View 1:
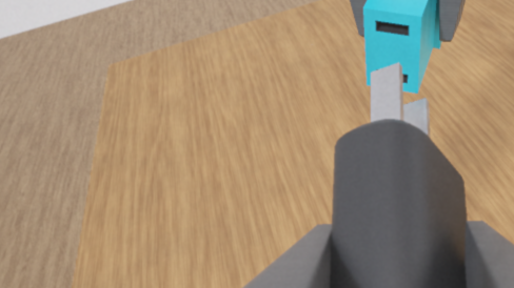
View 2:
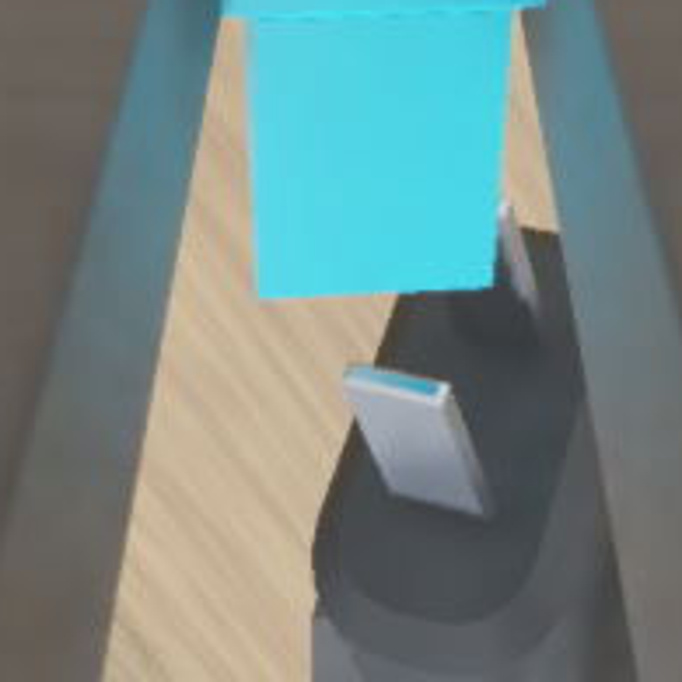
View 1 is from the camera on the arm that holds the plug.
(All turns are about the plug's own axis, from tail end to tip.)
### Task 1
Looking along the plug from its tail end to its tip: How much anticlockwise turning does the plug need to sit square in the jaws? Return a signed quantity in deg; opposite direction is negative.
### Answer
-26
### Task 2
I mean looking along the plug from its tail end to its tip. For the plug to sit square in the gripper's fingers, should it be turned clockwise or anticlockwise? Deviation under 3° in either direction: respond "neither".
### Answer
Clockwise
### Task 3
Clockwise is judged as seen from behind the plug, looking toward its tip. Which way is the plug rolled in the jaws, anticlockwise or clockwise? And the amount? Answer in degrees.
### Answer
26° anticlockwise
